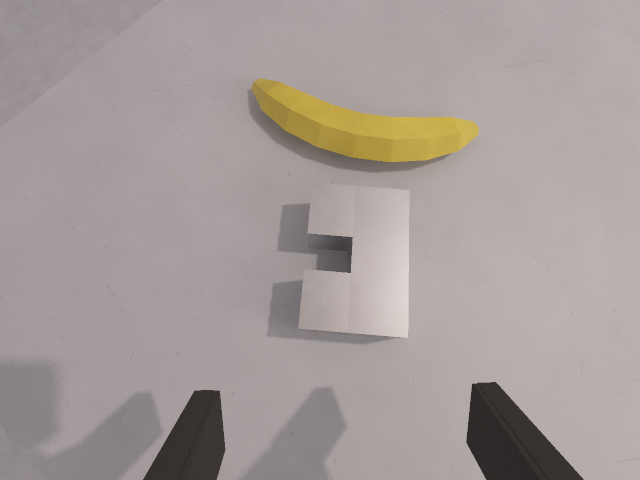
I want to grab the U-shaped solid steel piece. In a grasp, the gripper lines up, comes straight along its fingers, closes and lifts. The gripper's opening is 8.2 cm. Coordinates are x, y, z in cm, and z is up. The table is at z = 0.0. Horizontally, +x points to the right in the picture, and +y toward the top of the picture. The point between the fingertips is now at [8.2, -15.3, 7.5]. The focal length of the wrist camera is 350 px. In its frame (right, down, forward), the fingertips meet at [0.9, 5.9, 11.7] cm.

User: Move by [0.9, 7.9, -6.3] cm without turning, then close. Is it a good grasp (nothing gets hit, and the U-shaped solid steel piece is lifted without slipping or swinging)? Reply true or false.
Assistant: true
